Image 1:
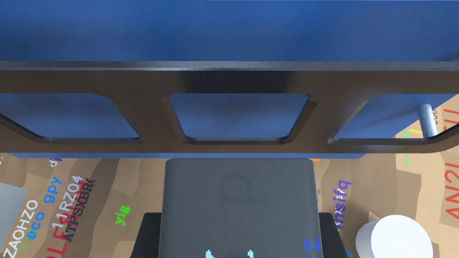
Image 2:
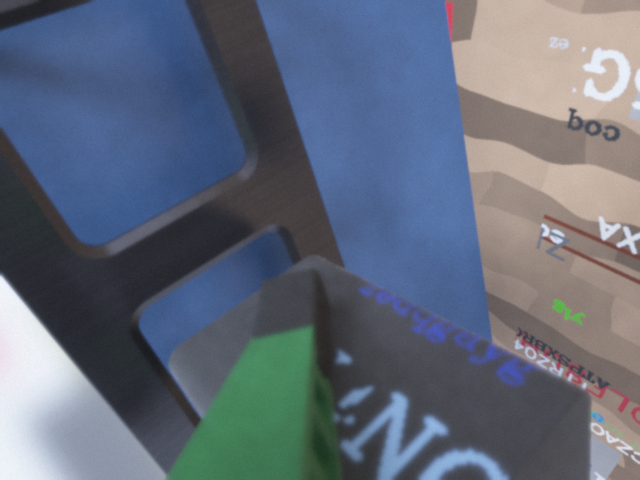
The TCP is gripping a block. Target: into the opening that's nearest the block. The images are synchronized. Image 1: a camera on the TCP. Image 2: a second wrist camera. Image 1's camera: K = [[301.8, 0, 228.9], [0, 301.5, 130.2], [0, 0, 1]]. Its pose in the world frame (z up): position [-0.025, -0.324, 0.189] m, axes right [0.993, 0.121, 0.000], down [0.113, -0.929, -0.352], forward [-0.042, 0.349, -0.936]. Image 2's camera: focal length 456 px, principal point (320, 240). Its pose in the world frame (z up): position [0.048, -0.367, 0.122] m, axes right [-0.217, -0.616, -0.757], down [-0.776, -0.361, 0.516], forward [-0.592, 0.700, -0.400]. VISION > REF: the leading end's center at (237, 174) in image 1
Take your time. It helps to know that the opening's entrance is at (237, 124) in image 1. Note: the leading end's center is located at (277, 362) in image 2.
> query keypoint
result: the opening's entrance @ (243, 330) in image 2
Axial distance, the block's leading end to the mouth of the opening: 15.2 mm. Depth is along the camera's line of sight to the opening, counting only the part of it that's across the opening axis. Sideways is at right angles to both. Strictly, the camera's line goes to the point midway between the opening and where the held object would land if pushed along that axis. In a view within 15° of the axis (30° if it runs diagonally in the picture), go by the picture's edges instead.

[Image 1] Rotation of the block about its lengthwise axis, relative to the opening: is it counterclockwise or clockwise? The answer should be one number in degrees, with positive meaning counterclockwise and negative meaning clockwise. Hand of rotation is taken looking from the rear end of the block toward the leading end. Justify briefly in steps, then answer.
Across its leading end, its midline runs from (175, 174) to (300, 174)
Matched to the opening, that would run from (175, 174) to (300, 174)
So it's rolled about 0°
So: 0
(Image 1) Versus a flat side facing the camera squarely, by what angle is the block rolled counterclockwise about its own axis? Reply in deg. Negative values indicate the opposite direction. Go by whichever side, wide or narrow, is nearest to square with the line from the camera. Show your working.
Across its leading end, its midline runs from (175, 174) to (300, 174)
Square to the camera, that would run from (175, 174) to (300, 173)
So it's rolled about 2° clockwise
So: -2
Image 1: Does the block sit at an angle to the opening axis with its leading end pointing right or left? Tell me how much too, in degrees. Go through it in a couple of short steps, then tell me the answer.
Leading end at (237, 174)
10 mm back along its center line: (238, 210)
If it were straight, that would be at (238, 210)
The difference has a component of 0.1 px right
At about 3.67 px/mm, that's 0.1 / 3.67 = 0.0 mm
Its rear end leans asin(0.0 / 10) = 0° that way
So: 0°
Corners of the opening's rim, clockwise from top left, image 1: (166, 97), (313, 97), (286, 143), (185, 143)
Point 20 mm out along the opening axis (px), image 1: (238, 191)
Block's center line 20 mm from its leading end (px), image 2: (337, 416)
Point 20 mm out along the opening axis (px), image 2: (290, 373)
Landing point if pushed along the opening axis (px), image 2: (243, 331)
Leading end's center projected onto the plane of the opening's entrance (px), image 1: (237, 124)
